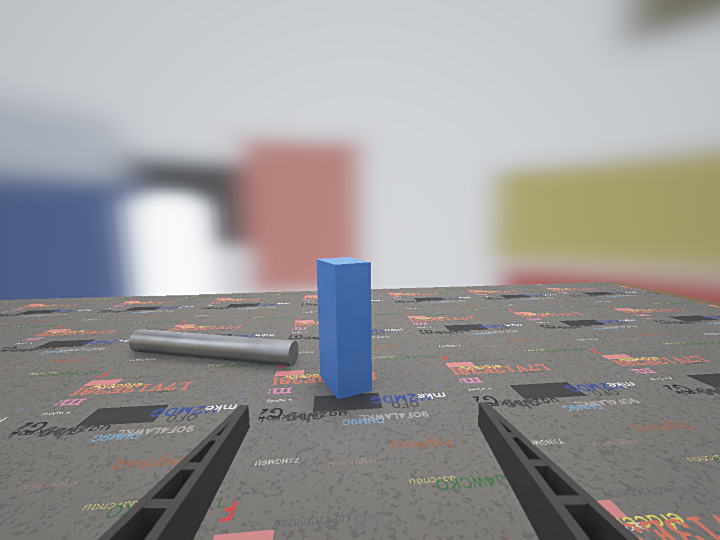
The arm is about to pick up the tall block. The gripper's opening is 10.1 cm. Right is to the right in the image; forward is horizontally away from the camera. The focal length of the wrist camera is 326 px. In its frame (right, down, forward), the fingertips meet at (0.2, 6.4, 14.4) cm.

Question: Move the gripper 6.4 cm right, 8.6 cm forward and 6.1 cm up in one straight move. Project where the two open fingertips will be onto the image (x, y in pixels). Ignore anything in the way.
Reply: (381, 256) and (530, 254)

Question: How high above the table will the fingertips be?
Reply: 11.5 cm

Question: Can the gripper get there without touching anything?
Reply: Yes.

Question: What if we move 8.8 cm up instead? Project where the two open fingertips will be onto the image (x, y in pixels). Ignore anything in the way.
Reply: (235, 214) and (486, 210)

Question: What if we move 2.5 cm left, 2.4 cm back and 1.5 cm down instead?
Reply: (162, 491) and (432, 489)

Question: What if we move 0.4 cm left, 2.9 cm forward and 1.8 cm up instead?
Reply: (257, 351) and (451, 349)

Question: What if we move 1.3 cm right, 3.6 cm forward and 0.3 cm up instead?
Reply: (295, 372) and (478, 370)
